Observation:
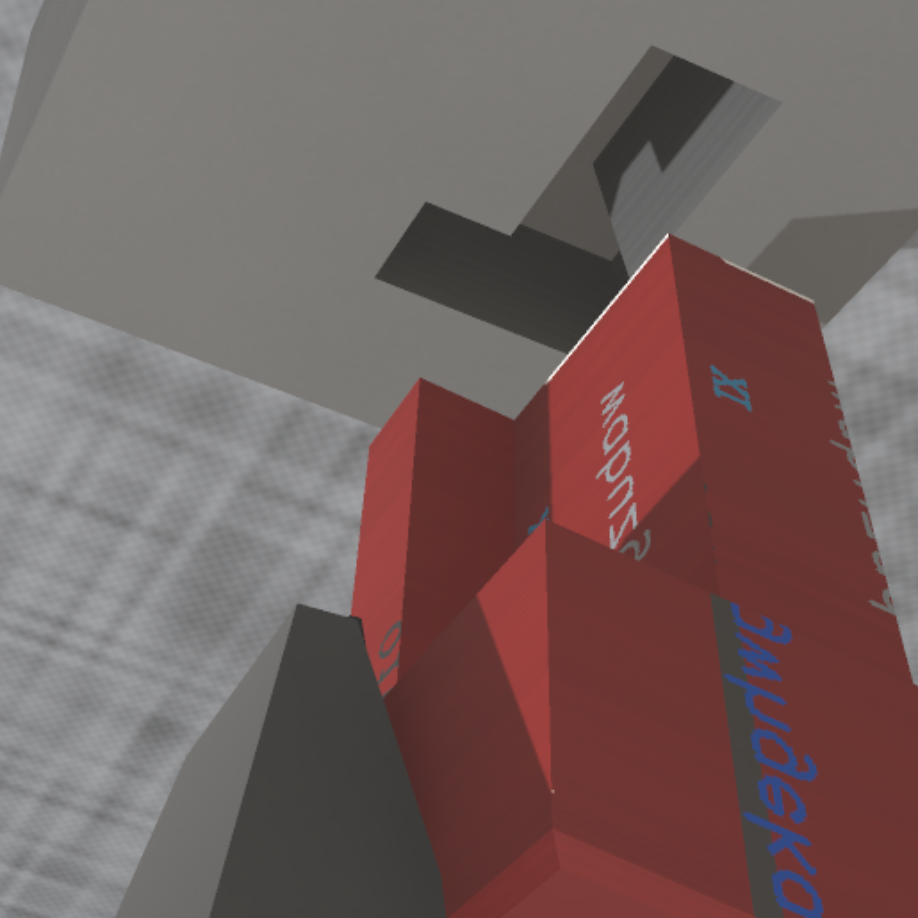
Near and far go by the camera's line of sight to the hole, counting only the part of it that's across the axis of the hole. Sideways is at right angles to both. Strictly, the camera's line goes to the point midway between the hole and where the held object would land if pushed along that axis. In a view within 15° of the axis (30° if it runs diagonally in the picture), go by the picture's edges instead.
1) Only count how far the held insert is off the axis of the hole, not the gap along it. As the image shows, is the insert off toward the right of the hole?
No

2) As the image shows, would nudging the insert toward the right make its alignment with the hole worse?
No

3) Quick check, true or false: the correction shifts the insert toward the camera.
True

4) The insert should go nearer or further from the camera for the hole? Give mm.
Nearer, 3.2 mm.

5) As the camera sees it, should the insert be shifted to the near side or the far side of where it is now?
the near side

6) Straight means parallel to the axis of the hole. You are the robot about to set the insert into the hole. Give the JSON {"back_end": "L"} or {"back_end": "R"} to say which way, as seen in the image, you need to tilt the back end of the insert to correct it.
{"back_end": "R"}

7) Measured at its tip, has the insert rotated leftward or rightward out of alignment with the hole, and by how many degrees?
Rightward, 6°

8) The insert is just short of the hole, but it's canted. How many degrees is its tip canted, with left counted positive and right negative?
-6°

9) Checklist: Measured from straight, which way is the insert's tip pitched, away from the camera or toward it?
The tip is pitched 4° away from the camera.

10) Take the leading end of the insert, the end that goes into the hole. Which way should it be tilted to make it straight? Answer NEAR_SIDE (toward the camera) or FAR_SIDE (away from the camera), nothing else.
NEAR_SIDE
